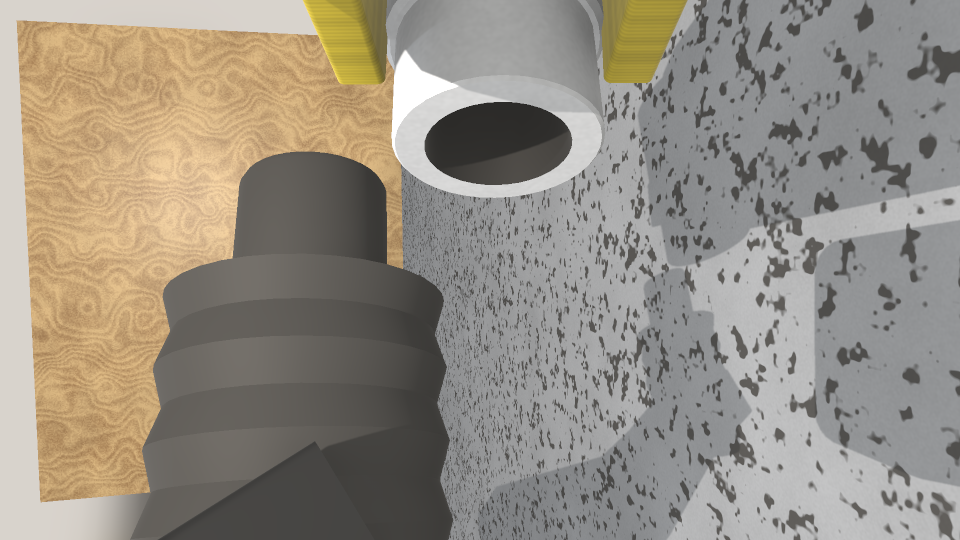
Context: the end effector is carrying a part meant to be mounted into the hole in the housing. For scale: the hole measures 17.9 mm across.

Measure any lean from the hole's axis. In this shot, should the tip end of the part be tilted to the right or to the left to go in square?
It should be tilted to the right.

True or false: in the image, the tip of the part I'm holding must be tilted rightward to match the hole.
True

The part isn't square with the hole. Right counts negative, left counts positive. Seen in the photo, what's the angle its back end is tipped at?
-3°

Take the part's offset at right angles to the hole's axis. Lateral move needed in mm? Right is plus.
20.9 mm

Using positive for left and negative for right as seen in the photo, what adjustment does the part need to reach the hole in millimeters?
-20.9 mm

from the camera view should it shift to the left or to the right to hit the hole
to the right

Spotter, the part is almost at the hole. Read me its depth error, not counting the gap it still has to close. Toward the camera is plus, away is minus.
+1.9 mm

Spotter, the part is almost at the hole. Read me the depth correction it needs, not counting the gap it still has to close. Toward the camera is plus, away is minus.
-1.9 mm

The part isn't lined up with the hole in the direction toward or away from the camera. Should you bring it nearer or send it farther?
Farther
